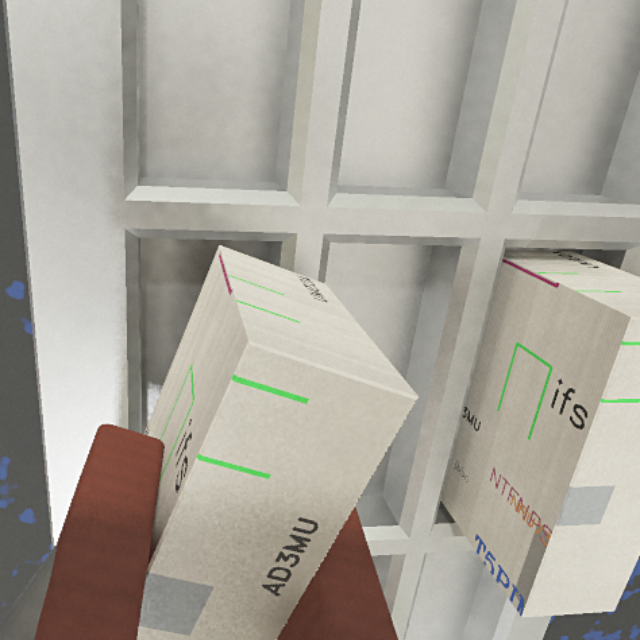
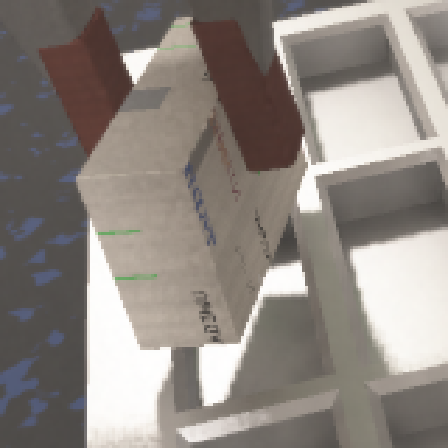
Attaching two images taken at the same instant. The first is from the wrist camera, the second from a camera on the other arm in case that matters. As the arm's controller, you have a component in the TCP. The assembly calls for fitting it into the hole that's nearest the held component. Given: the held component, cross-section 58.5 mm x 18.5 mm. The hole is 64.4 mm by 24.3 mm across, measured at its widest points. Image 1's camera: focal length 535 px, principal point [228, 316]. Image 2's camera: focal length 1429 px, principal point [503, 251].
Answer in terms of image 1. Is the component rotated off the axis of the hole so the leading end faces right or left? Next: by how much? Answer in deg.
1 degree right

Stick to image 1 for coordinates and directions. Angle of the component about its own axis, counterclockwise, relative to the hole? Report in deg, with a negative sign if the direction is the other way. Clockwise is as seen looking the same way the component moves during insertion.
-19

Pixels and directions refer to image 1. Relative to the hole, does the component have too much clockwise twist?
Yes.

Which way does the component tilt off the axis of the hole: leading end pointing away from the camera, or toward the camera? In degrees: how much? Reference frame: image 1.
1 degree away

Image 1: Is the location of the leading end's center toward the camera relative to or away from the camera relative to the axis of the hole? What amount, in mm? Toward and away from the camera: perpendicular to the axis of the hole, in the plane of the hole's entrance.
2.7 mm toward

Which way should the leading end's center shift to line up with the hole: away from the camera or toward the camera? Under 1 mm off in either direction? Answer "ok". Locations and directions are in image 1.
away
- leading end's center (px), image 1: [207, 415]
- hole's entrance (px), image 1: [204, 410]
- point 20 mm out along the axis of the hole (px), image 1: [214, 480]
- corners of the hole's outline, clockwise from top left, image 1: [137, 240], [284, 244], [256, 538], [140, 544]
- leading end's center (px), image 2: [231, 252]
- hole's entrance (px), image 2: [240, 284]
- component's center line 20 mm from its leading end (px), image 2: [203, 163]
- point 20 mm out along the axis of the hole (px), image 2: [215, 198]
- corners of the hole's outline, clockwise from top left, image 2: [171, 213], [285, 187], [323, 369], [185, 403]
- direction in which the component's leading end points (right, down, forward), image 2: [0.15, 0.81, 0.56]
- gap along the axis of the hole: 6.0 mm
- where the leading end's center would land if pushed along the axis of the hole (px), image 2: [238, 277]
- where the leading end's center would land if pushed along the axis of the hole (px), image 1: [204, 397]

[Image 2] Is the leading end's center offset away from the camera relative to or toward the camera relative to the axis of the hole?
away

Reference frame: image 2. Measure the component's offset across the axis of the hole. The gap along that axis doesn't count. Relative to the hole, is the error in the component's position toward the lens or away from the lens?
Away from the lens
